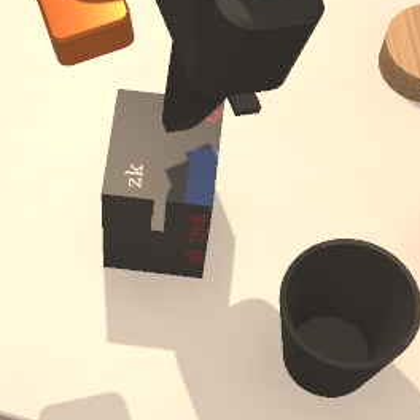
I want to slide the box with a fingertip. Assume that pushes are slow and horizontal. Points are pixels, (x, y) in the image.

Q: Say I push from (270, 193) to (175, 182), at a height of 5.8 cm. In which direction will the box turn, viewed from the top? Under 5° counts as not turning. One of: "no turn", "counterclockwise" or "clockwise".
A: no turn
